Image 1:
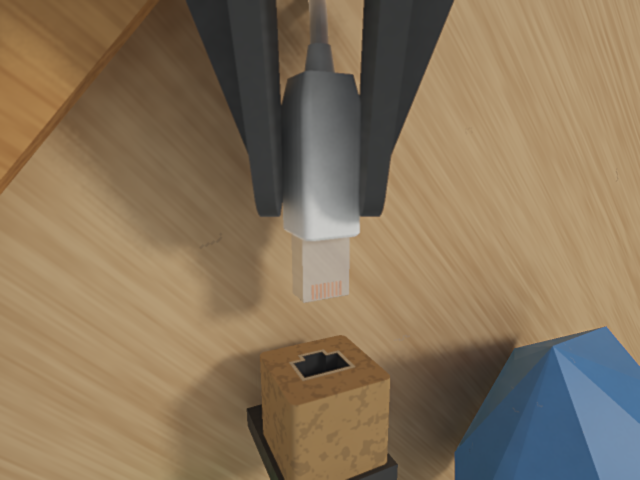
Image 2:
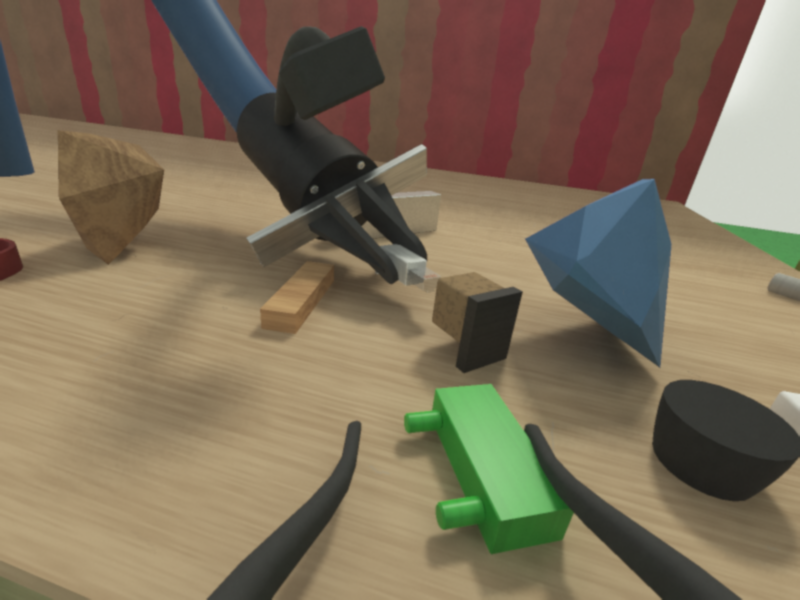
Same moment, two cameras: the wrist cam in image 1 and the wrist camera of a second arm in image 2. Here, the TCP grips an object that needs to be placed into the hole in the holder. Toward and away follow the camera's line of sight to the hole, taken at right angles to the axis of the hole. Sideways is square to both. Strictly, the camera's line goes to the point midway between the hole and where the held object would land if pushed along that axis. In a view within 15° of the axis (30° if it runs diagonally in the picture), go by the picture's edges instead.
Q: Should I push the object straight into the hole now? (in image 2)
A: Yes. It's lined up and straight, so guide it straight in.
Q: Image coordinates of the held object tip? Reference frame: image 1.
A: (320, 294)
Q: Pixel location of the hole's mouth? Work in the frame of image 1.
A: (321, 364)
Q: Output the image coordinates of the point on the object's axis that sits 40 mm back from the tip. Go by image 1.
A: (319, 118)
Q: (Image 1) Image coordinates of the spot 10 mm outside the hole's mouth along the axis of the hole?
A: (321, 327)
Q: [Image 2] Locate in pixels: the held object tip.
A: (432, 283)
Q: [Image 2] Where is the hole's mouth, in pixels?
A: (454, 297)
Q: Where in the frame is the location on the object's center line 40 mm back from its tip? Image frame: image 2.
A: (393, 258)
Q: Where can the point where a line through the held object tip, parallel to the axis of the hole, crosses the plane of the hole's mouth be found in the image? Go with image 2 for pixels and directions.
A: (453, 297)
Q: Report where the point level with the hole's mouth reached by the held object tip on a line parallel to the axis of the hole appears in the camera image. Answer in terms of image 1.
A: (321, 365)
